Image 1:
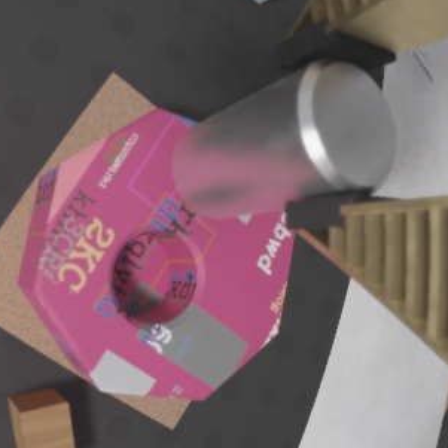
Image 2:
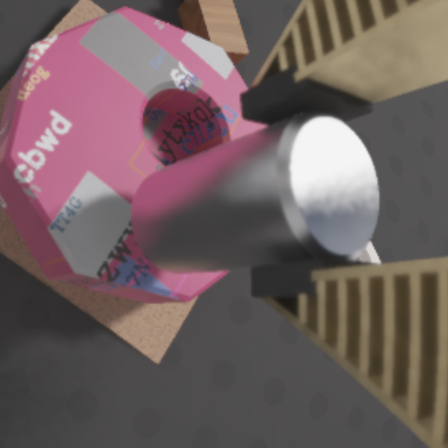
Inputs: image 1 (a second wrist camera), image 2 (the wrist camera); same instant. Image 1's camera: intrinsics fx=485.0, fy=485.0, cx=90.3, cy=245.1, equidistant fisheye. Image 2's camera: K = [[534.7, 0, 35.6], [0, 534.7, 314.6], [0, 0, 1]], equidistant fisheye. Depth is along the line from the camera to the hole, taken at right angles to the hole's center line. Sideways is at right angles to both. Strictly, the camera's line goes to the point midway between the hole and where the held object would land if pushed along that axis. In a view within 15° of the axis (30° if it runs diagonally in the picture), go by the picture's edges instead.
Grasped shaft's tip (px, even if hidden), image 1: [212, 171]
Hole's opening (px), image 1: [159, 278]
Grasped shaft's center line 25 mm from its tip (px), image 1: [258, 155]
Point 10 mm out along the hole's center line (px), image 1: [173, 279]
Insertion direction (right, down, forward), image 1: [-0.32, 0.00, 0.95]
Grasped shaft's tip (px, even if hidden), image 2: [174, 221]
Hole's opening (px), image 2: [187, 129]
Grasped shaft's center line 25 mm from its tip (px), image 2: [226, 209]
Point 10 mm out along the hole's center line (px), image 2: [202, 120]
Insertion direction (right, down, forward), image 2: [-0.25, 0.00, 0.97]
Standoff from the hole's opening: 12.3 mm
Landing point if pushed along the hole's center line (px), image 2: [155, 227]
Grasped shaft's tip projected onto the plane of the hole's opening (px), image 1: [193, 176]

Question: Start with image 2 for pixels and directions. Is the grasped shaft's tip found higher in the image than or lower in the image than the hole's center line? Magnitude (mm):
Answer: 24.2 mm lower

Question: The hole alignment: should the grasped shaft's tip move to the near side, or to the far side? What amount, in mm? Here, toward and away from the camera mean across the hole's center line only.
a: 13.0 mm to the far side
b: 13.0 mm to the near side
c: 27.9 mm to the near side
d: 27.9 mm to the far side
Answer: d

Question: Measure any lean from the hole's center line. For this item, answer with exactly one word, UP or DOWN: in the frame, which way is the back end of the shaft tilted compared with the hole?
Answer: DOWN

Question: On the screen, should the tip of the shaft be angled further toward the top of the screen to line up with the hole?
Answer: No

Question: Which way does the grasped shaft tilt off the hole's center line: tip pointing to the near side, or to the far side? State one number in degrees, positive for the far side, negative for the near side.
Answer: -1
